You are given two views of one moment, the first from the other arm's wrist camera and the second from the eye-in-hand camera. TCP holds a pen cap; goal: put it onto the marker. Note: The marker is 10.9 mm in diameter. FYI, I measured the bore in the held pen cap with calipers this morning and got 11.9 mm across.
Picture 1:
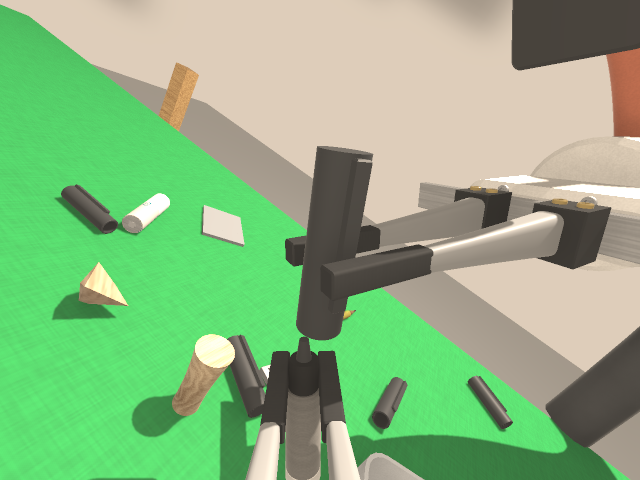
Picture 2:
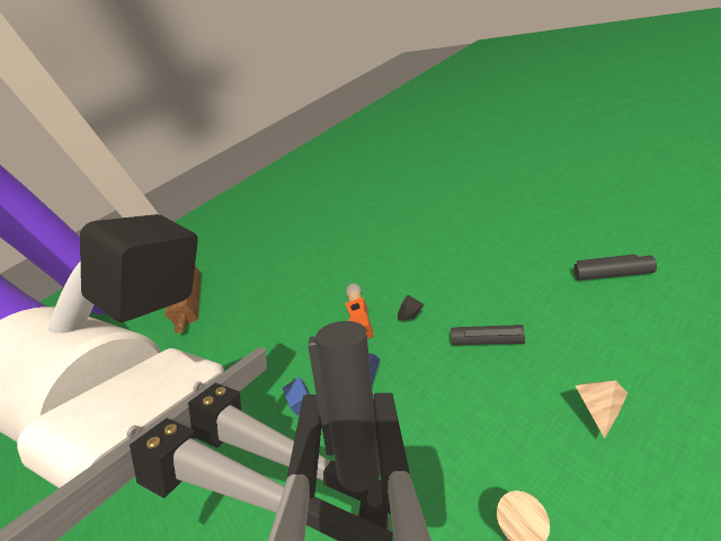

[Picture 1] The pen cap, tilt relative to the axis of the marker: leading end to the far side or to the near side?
Far side
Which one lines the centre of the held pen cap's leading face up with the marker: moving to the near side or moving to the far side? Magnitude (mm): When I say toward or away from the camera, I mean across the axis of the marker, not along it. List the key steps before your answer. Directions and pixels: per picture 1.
Picture 1: leading end at (318, 325), marker at (304, 339)
Picture 2: leading end at (358, 472), marker at (375, 484)
Let g be the gap along the axis, d the offset away from picture 1's camera, and s the offset to the right in picture 1
s ≈ 4.7 mm
In picture 1 it looks 4.0 mm out along the axis: 0.85 g + 0.53 d - 0.01 s = 4.0
In picture 2 it looks -6.2 mm across the axis (right is positive): 0.95 d - 0.3 s = -6.2
Solving: g = 7.9 mm, d = -5.0 mm
So: Far side, 5.0 mm
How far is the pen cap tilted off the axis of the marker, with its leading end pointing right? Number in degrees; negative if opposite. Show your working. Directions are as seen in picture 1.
Leading end at (318, 325)
50 mm back along its center line: (342, 168)
If it were straight, that would be at (321, 165)
The difference has a component of 19.2 px right
At about 3.68 px/mm, that's 19.2 / 3.68 = 5.2 mm
Its rear end leans asin(5.2 / 50) = 6° that way, so its leading end points left
So: -6
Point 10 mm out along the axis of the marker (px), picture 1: (304, 312)
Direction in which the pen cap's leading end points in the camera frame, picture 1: [-0.13, 0.93, 0.35]
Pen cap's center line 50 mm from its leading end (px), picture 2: (342, 347)
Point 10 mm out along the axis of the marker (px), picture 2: (378, 463)
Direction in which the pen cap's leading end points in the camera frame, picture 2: [0.09, 0.93, 0.36]
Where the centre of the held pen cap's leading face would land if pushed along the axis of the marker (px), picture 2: (357, 489)
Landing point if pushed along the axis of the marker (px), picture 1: (318, 347)
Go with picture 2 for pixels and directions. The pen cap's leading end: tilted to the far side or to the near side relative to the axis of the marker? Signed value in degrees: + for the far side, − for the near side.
3
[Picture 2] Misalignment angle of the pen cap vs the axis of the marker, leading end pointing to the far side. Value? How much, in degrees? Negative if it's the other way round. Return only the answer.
3
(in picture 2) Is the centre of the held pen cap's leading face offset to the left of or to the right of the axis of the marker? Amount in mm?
Left, 6.2 mm
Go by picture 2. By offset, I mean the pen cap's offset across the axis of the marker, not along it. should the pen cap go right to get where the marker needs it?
yes
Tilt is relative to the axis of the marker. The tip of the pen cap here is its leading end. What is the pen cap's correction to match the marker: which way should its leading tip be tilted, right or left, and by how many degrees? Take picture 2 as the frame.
Left, 8 degrees
